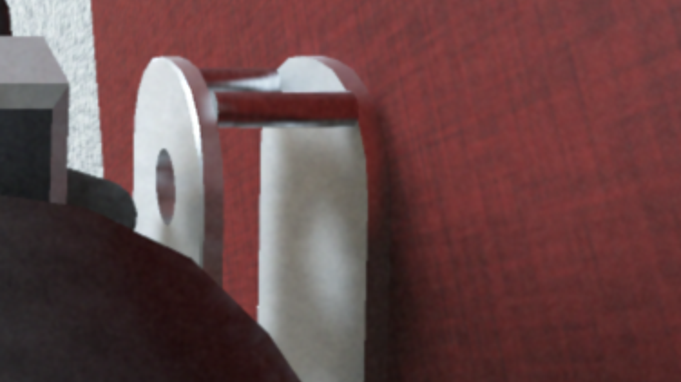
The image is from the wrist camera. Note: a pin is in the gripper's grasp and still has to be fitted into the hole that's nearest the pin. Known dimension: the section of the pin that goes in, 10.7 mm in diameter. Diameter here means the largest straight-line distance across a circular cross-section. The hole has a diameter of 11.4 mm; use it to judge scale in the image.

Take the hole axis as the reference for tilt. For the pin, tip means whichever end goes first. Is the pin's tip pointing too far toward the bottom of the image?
Yes
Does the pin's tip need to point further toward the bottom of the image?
No
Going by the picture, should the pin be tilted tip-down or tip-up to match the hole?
tip-up
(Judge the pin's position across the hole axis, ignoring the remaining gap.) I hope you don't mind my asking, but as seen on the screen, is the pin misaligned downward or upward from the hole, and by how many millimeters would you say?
Downward, 5.7 mm
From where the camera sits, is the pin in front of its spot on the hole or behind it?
behind
